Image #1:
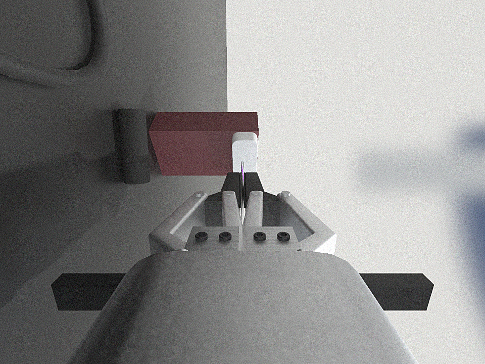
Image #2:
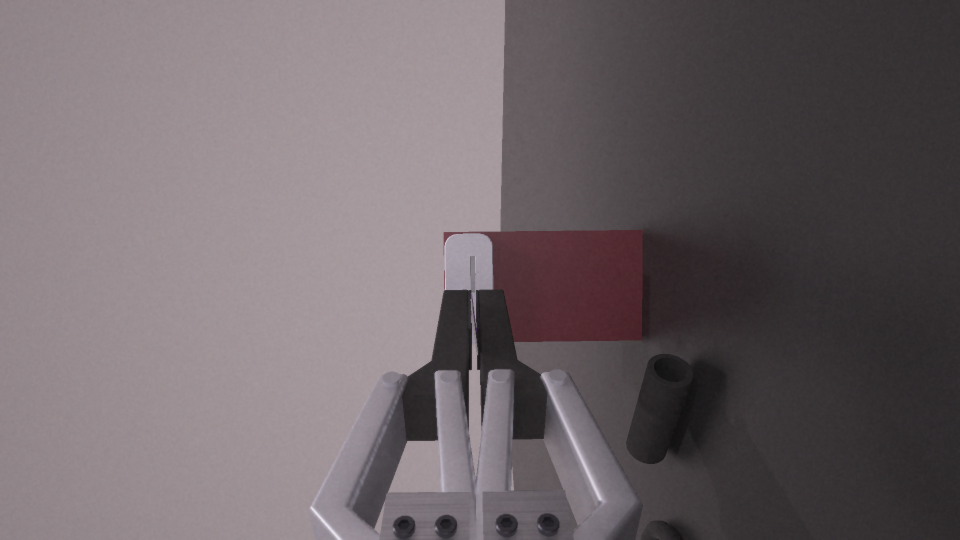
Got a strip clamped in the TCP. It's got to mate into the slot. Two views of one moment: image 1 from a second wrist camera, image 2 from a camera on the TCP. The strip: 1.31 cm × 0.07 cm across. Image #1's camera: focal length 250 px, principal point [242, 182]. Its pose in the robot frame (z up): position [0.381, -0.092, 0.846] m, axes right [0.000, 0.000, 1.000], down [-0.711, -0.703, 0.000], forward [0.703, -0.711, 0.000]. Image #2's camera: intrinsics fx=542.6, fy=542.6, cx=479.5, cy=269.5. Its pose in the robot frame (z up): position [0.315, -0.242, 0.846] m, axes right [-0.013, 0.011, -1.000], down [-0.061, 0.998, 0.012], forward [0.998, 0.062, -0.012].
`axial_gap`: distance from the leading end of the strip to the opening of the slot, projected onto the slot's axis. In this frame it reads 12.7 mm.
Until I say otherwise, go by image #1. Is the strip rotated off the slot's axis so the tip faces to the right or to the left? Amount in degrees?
0 deg
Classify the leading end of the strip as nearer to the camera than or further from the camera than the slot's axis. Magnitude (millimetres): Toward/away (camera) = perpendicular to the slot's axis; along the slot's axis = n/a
Nearer, 12.8 mm
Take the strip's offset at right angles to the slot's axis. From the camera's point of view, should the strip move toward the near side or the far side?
Toward the far side.
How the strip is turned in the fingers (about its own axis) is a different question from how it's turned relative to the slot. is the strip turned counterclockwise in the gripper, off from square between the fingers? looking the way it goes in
yes
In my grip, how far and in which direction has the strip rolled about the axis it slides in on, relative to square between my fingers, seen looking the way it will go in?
6° counterclockwise
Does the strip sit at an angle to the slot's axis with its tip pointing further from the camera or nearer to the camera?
Nearer
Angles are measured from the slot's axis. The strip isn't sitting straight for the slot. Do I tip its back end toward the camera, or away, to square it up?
Toward
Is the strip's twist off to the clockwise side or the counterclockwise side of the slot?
counterclockwise
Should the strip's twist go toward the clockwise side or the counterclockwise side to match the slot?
clockwise
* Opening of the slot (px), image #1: [242, 169]
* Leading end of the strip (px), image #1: [242, 168]
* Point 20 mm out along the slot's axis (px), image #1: [242, 187]
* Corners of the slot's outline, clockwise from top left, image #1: [241, 162], [243, 162], [243, 175], [241, 175]
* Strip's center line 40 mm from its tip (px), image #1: [242, 212]
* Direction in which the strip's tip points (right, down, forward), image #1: [0.01, -0.73, 0.68]
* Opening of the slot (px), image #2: [473, 274]
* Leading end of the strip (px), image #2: [473, 311]
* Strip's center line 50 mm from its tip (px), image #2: [474, 330]
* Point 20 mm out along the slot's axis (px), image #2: [473, 278]
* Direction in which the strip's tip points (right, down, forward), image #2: [-0.02, -0.03, 1.00]
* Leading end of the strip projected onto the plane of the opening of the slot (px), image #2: [473, 306]
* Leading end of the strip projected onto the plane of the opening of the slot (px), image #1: [242, 156]
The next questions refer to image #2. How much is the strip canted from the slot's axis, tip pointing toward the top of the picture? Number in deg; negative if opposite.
-2
